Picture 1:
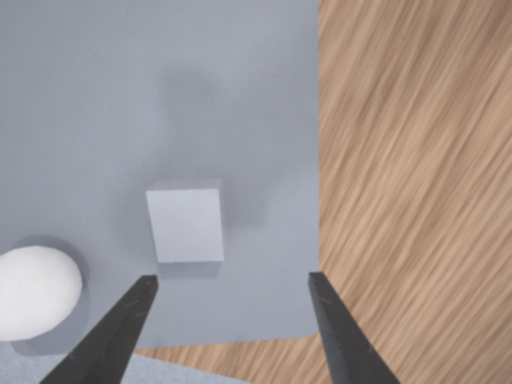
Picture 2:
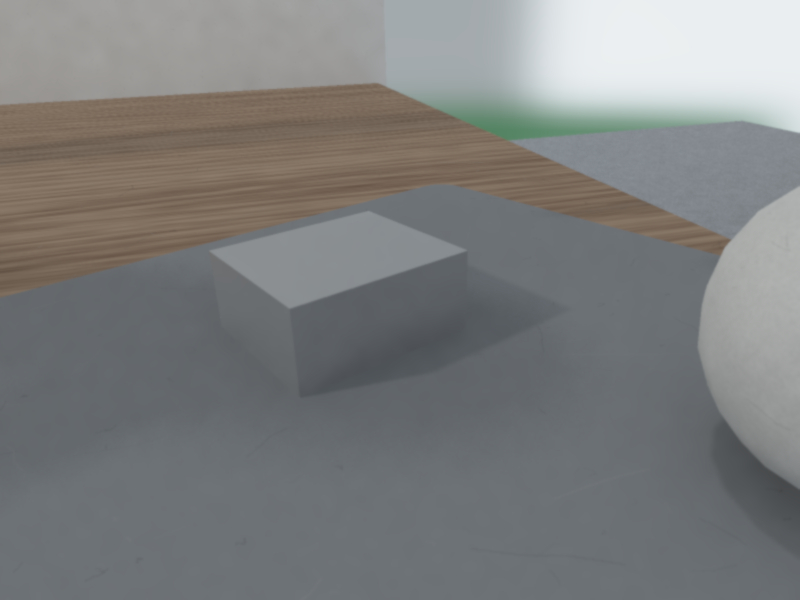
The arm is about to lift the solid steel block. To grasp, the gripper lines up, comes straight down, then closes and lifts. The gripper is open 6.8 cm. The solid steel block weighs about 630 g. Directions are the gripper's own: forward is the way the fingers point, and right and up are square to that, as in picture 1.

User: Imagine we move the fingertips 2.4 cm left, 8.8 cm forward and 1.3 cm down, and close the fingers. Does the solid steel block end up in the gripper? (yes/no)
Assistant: no

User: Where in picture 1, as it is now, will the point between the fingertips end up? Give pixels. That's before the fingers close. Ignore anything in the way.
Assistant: (210, 221)
